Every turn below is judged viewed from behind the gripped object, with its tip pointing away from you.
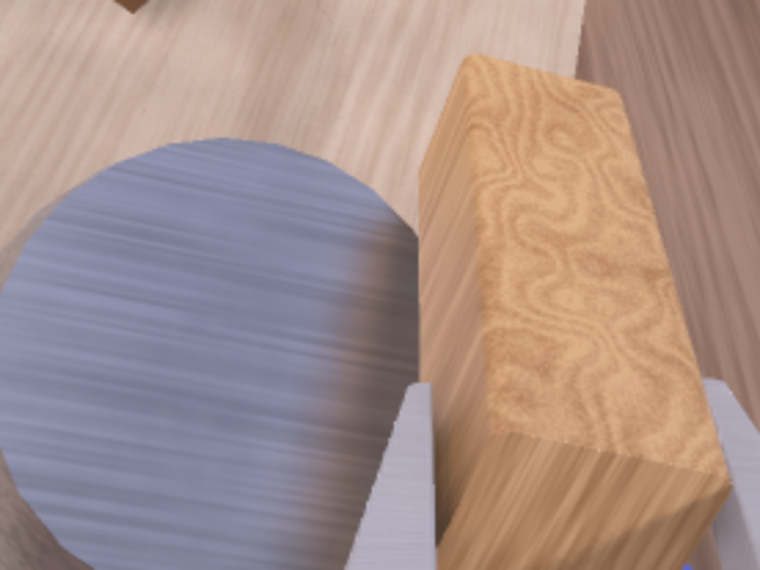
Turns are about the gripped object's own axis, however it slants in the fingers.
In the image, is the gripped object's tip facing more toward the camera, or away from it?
Away
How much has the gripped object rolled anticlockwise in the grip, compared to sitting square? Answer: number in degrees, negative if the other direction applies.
-17.6
